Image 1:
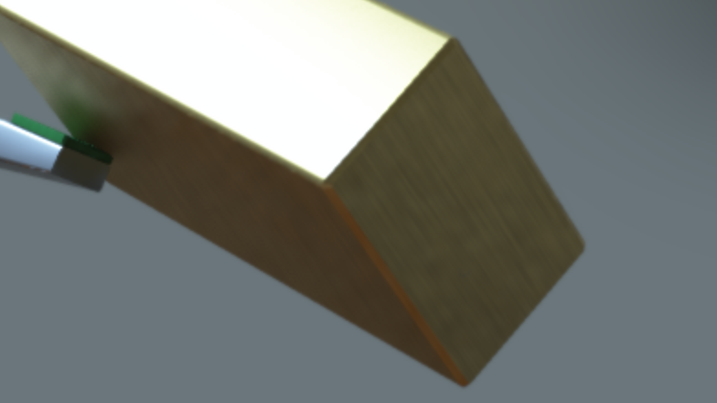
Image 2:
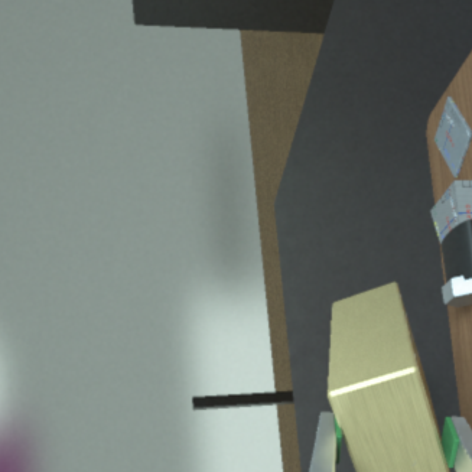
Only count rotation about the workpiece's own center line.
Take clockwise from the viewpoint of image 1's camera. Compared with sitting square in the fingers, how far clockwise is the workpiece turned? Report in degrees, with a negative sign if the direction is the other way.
23

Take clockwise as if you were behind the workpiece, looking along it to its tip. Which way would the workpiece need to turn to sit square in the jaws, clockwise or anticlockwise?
clockwise

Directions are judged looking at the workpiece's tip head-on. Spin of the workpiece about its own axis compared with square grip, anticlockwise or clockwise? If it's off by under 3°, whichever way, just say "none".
clockwise
